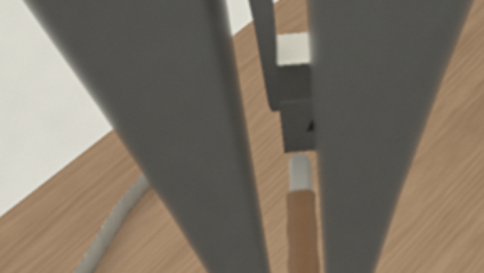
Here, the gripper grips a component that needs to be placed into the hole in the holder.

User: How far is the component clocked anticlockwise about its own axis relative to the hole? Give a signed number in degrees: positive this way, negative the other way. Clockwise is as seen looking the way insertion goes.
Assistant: 3

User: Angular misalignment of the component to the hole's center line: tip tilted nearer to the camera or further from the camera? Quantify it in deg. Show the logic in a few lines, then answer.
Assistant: If it were straight, the component would be seen about 40° from end-on
It's seen about 40° from end-on
Its back end leans 40 - 40 = 0°
Answer: 0°

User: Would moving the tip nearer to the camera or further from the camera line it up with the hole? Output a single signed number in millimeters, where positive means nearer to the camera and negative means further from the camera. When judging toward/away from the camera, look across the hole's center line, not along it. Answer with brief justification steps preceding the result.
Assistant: Tip at (299, 158), hole at (320, 126)
Gap along the axis ≈ 2.3 mm
Pushed straight in, it lands at (299, 151)
Its miss has a component of 23.5 px further from the camera
Scale that way ≈ 3.92 px/mm
Offset = 23.5 / 3.92 = 6.0 mm
Answer: 6.0
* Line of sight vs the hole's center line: 37°
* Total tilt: 0°
